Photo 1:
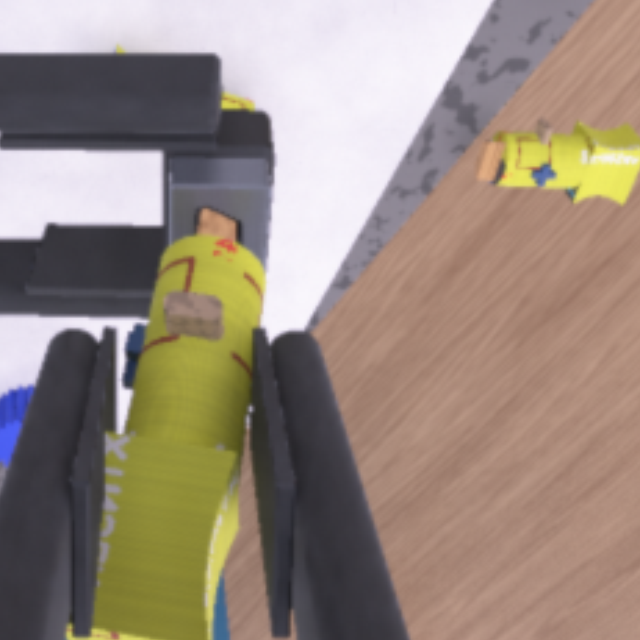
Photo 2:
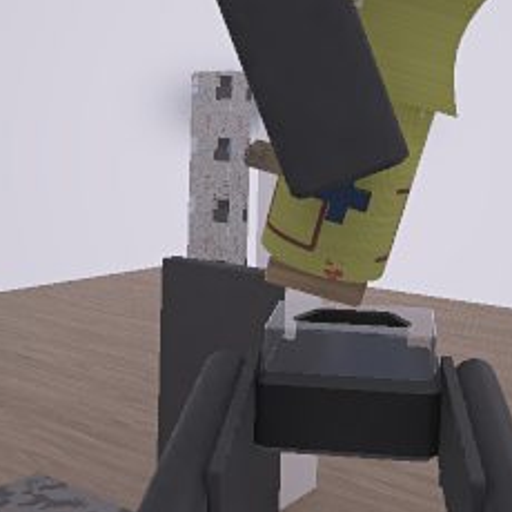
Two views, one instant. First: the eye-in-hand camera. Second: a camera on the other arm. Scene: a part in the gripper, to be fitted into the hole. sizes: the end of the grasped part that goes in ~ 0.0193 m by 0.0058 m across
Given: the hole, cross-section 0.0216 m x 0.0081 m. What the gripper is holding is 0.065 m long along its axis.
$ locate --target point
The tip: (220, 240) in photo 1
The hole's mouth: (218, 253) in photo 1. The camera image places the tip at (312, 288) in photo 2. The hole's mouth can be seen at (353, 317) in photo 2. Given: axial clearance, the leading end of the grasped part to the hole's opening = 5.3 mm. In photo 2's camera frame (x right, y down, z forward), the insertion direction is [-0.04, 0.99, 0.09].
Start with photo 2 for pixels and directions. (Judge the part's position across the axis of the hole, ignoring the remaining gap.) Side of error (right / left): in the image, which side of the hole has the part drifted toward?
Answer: Left
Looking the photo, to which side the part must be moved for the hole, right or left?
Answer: Right
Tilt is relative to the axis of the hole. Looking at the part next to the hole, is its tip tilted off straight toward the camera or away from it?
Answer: Its tip is tilted off away from the camera.
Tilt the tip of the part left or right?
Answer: Right
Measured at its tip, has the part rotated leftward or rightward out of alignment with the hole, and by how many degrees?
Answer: Leftward, 14°
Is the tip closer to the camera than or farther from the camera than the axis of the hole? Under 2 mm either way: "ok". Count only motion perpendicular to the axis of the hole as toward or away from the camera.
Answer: ok
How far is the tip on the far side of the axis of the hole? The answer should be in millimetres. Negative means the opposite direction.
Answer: 0.7
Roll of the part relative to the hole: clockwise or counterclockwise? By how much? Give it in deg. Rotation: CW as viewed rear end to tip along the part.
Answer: 2° counterclockwise
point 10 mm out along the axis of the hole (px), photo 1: (219, 292)
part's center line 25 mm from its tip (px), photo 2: (347, 171)
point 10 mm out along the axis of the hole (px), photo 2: (354, 266)
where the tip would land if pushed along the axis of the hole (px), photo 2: (312, 314)
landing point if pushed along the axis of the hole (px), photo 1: (219, 220)
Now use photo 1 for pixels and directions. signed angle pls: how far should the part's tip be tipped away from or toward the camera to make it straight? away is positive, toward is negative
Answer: +14°
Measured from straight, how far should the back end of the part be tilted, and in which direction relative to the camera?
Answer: 14°, toward the camera
